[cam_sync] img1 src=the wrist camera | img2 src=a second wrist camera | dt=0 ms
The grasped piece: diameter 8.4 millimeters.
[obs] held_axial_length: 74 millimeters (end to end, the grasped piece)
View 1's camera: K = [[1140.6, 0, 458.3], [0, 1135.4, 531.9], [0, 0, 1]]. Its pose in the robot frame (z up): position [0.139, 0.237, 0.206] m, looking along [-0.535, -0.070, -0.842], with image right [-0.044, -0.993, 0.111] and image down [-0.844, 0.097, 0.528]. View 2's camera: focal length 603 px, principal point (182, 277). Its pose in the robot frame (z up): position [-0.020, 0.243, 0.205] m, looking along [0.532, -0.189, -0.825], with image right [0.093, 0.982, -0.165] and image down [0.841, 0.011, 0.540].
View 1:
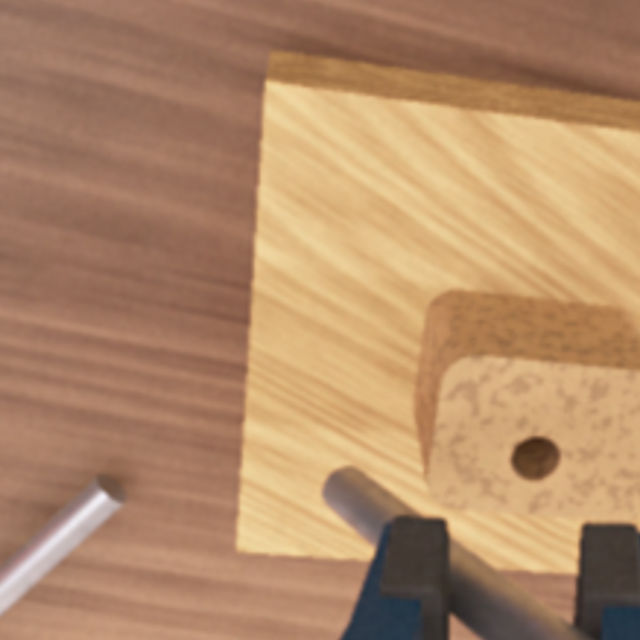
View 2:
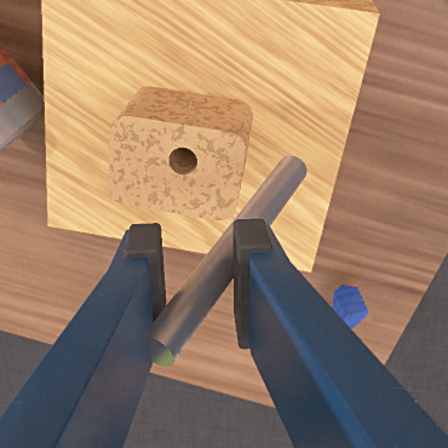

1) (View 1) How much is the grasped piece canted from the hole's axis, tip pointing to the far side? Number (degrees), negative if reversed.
6

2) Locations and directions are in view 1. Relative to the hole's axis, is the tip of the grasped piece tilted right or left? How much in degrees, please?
22° left

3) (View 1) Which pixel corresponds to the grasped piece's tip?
(346, 490)

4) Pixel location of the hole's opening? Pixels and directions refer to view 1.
(535, 458)

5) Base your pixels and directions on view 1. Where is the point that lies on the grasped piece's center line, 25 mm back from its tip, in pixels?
(410, 541)

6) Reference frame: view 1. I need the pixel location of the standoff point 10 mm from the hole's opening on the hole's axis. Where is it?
(545, 488)

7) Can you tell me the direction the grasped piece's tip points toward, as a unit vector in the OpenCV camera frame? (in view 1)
[-0.45, -0.33, 0.83]

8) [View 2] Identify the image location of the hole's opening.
(182, 161)

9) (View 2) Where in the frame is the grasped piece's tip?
(292, 168)

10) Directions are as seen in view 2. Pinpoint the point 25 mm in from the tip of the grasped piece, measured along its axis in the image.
(255, 218)

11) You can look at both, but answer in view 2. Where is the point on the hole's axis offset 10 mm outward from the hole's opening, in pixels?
(177, 174)

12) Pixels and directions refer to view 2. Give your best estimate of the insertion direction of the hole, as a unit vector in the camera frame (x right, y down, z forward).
[0.17, -0.54, 0.82]

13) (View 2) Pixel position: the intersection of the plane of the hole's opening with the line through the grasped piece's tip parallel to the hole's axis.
(293, 160)

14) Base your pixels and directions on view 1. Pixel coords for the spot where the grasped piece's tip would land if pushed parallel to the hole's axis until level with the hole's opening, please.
(345, 472)

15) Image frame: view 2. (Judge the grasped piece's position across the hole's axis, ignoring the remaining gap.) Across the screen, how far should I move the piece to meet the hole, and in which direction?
31.2 mm to the left

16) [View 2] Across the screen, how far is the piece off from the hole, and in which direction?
31.2 mm to the right
